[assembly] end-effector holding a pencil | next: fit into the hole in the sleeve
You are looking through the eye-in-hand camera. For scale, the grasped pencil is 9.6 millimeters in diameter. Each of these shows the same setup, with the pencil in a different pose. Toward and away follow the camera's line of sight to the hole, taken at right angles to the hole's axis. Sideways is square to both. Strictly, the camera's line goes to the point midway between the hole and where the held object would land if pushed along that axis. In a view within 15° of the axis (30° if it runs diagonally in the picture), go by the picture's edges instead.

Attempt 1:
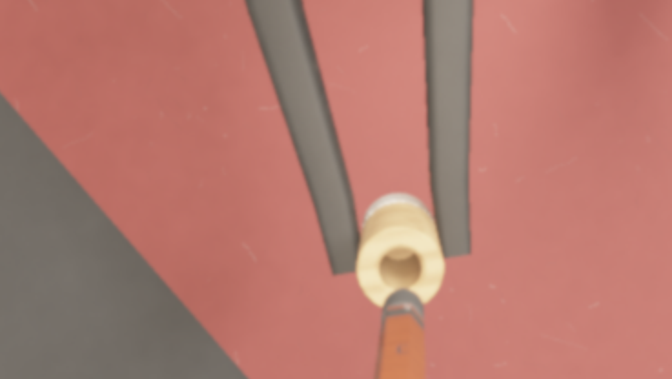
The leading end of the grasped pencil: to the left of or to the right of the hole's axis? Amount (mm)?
right, 0.3 mm
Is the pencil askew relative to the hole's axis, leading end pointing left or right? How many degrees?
right, 2 degrees
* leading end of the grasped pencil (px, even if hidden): (403, 307)
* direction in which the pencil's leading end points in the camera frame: [0.06, -0.32, 0.94]

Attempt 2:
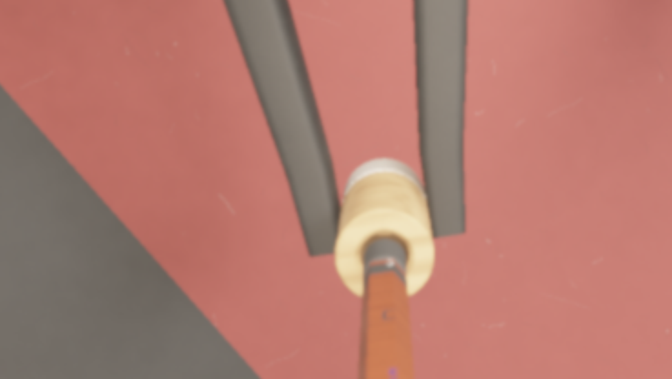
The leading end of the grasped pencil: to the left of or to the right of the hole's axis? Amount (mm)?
0.0 mm
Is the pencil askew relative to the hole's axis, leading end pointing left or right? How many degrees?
0 degrees
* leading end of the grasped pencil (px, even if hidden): (384, 257)
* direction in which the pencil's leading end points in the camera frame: [0.02, -0.43, 0.90]

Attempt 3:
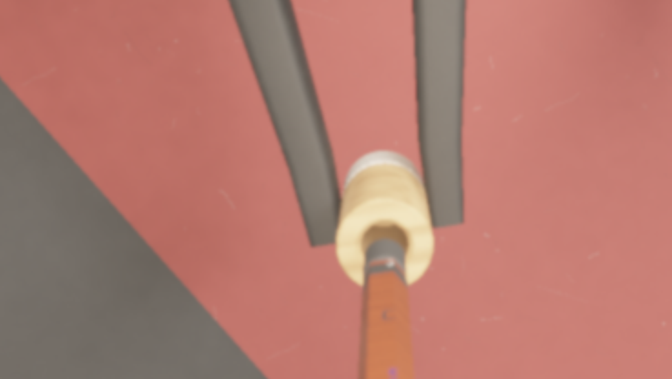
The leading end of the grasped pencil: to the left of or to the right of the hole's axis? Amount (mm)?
left, 0.1 mm
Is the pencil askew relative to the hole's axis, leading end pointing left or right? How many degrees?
0 degrees
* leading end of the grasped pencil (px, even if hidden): (384, 257)
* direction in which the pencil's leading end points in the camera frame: [0.02, -0.43, 0.90]

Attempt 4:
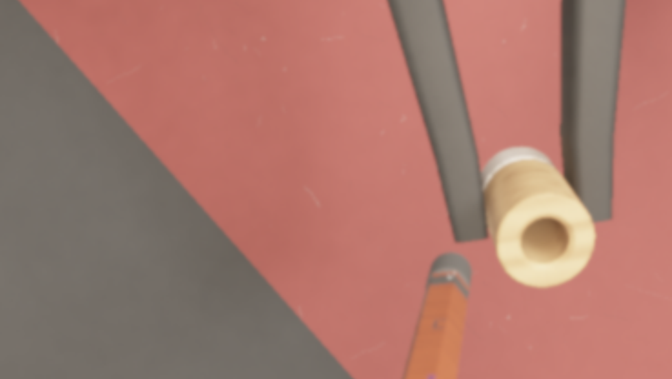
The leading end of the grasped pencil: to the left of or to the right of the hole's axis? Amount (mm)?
left, 22.0 mm
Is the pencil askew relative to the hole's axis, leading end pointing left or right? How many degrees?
right, 7 degrees
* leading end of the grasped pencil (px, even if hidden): (451, 270)
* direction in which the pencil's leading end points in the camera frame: [0.15, -0.40, 0.90]

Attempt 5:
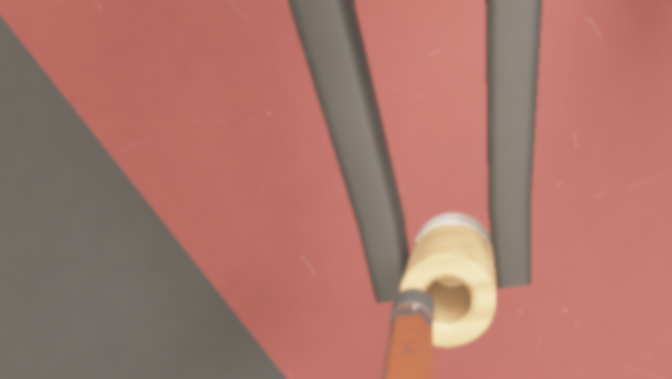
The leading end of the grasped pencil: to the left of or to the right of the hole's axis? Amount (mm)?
left, 7.4 mm
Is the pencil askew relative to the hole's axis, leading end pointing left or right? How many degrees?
left, 2 degrees
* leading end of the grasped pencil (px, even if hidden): (413, 306)
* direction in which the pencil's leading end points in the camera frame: [0.08, -0.32, 0.94]

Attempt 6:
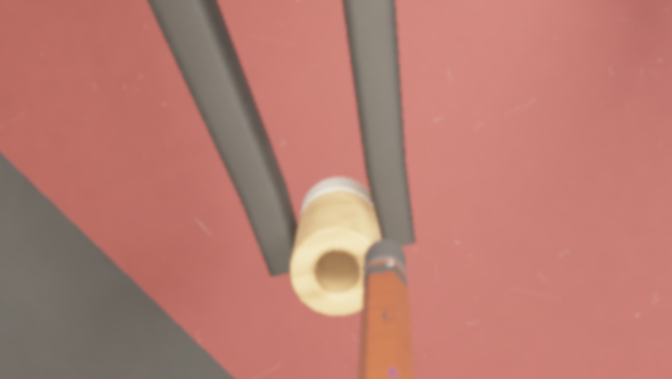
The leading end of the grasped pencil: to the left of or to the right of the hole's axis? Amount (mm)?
right, 11.1 mm
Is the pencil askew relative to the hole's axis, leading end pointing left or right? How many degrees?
right, 2 degrees
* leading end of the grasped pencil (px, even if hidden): (384, 257)
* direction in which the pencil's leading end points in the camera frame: [0.02, -0.43, 0.90]

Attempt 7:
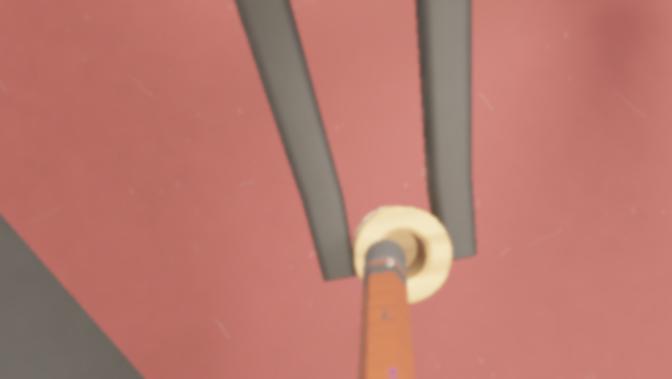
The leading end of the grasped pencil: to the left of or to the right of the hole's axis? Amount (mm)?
left, 4.4 mm
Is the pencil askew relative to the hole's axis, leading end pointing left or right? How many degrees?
right, 2 degrees
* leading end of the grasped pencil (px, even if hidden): (384, 257)
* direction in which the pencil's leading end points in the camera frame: [0.02, -0.43, 0.90]

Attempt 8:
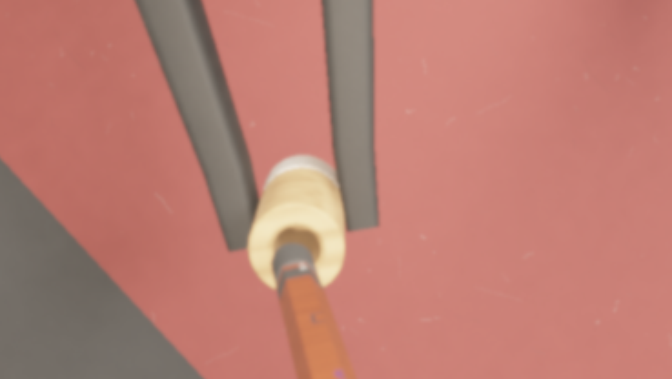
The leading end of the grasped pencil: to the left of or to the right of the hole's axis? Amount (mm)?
left, 0.7 mm
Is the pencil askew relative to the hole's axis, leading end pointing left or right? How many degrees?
left, 8 degrees
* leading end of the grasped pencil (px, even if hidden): (291, 262)
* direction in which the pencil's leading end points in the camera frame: [-0.17, -0.42, 0.89]
